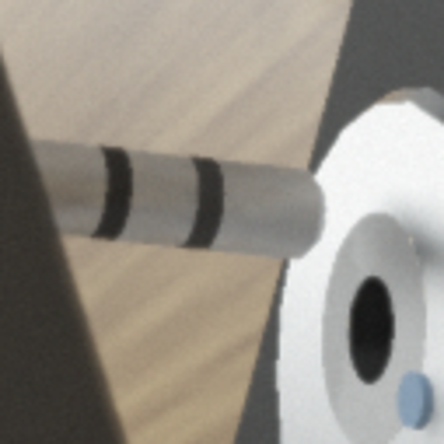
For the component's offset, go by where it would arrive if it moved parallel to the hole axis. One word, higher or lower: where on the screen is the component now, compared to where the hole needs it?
higher

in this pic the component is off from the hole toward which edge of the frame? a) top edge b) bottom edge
a

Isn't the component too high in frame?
Yes

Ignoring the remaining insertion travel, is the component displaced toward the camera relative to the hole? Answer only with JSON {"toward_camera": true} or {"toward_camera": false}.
{"toward_camera": false}

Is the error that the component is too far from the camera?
Yes
